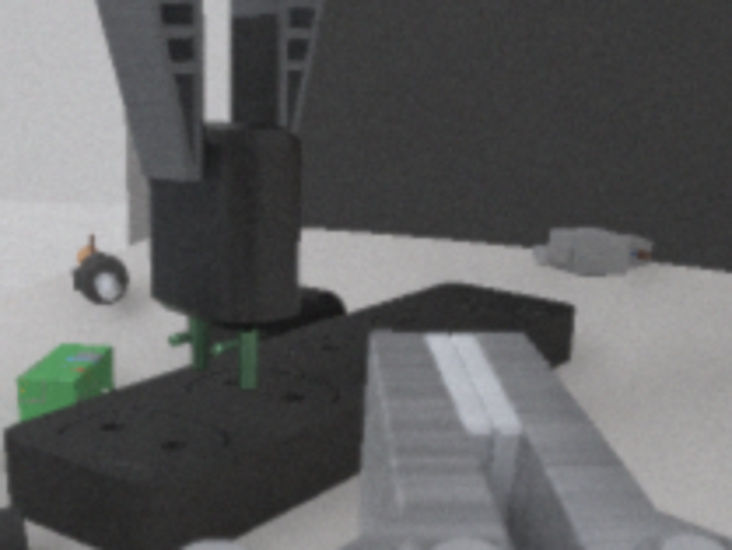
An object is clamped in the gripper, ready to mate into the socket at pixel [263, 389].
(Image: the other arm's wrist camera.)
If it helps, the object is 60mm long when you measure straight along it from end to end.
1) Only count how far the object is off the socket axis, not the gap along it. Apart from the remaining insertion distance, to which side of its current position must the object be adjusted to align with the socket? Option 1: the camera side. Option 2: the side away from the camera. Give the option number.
2
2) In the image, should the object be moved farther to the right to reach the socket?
Yes
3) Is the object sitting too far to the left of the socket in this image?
Yes
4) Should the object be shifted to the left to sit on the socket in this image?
No
